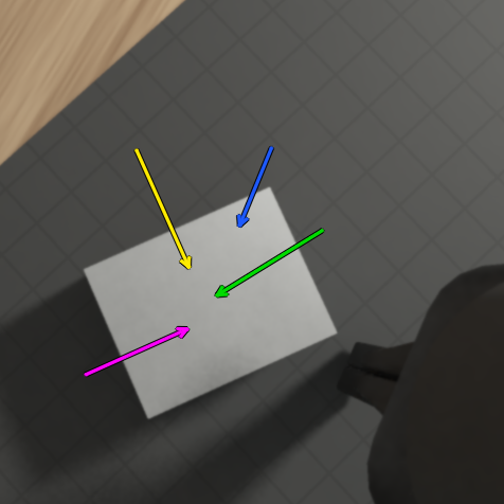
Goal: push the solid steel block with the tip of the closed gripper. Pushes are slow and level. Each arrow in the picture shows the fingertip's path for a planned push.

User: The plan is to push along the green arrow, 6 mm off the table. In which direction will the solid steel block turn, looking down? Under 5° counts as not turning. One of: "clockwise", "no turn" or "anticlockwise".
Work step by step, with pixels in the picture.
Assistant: The push goes from (322, 230) to (217, 295).
In the picture, it goes mostly left.
The center of mass is at (205, 300).
The push's line passes through the center of mass.
Pushing left, through the center of mass, slides it with almost no turn.
Answer: no turn
